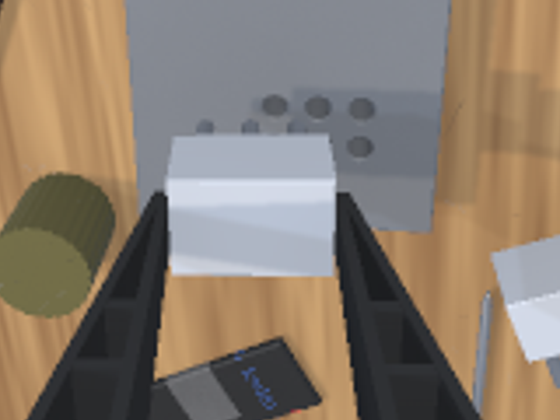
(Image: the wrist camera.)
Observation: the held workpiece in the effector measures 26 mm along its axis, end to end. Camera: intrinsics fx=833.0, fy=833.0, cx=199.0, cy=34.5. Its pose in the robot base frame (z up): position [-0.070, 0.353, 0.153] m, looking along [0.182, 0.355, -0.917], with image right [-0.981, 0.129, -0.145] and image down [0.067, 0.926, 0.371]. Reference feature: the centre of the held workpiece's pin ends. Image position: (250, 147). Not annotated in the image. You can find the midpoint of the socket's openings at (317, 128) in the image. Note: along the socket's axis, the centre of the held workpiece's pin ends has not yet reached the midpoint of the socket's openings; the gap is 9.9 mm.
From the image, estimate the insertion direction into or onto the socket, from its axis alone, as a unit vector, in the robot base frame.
[0.00, 0.00, -1.00]
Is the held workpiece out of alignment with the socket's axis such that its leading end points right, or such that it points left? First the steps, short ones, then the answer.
Leading end at (250, 147)
20 mm back along its center line: (251, 209)
If it were straight, that would be at (239, 210)
The difference has a component of 11.6 px right
At about 6.41 px/mm, that's 11.6 / 6.41 = 1.8 mm
Its back end leans asin(1.8 / 20) = 5° that way, so its leading end points left
Answer: Left
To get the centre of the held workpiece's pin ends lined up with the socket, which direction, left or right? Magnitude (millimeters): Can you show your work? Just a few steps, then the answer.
Leading end at (250, 147), socket at (317, 128)
Gap along the axis ≈ 9.9 mm
Pushed straight in, it lands at (255, 121)
Its miss has a component of 62.7 px left
Scale that way ≈ 5.33 px/mm
Offset = 62.7 / 5.33 = 11.8 mm
Answer: Right, 11.8 mm
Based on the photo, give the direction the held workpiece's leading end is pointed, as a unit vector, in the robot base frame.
[0.09, 0.00, -1.00]
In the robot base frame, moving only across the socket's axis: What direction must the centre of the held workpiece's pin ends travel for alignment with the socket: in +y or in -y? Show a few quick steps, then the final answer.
Move right ≈ 11.8 mm, along [-0.98, 0.18, 0.00]
Move away from the camera ≈ 0.0 mm, along [0.18, 0.98, 0.00]
y: 11.8 × 0.18 + 0.0 × 0.98 = 2.1 mm
Answer: +y
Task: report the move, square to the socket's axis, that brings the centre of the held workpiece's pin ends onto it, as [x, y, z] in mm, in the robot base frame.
[-11.6, 2.1, 0.0]
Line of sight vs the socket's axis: 28°
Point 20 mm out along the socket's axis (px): (315, 185)
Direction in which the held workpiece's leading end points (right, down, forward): [0.05, -0.36, 0.93]
